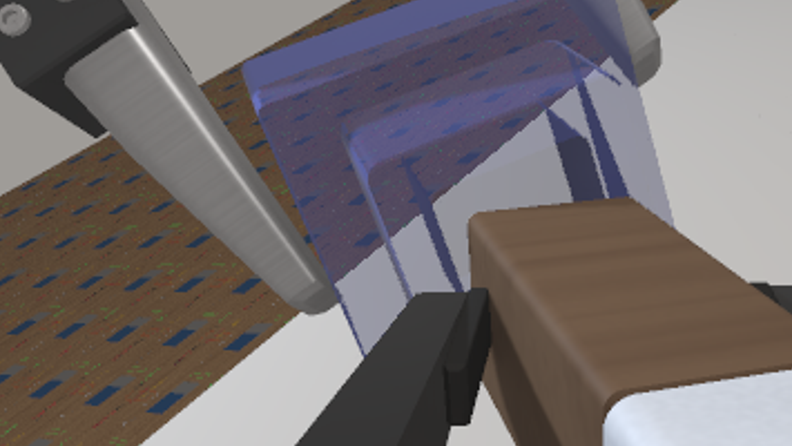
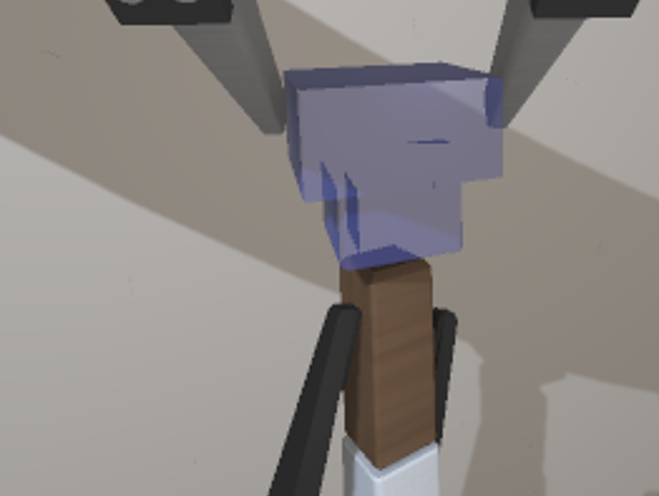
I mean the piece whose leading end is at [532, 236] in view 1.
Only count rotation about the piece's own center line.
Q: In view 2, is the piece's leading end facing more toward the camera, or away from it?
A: away
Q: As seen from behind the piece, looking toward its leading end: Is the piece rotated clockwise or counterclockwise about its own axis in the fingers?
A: counterclockwise
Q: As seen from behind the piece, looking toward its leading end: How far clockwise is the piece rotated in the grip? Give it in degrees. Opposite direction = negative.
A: -15
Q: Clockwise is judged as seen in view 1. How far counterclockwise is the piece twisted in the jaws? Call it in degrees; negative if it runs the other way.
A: -15
